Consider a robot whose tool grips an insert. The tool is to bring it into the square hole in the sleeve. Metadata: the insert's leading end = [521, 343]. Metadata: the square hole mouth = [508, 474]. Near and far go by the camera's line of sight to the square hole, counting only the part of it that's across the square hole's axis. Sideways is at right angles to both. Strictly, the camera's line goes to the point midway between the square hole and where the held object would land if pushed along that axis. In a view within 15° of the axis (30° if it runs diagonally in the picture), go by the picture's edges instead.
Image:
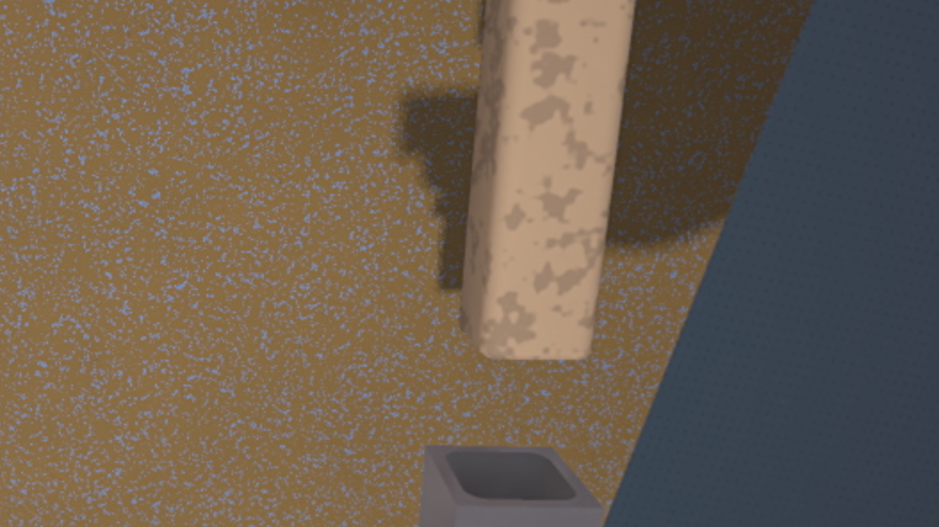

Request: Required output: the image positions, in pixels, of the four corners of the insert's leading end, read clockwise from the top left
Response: [460, 328], [553, 329], [589, 360], [486, 358]
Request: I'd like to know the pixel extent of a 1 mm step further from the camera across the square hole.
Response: 3.2
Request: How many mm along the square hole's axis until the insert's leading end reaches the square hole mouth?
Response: 17.8 mm
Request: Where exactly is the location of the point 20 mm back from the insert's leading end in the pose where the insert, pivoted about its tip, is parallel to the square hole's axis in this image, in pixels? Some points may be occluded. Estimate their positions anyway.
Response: [538, 183]
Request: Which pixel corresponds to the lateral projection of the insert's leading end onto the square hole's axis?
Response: [521, 343]
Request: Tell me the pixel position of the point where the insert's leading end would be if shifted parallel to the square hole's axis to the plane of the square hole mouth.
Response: [508, 474]
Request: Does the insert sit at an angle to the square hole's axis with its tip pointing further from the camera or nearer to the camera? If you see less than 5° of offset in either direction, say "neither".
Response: neither
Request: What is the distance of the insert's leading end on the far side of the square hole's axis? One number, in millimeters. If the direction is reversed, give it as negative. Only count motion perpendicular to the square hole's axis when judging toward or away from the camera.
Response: 0.0
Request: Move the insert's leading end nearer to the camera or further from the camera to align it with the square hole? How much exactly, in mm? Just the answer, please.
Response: 0.0 mm
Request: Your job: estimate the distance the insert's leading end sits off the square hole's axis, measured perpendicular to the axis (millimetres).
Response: 0.0 mm
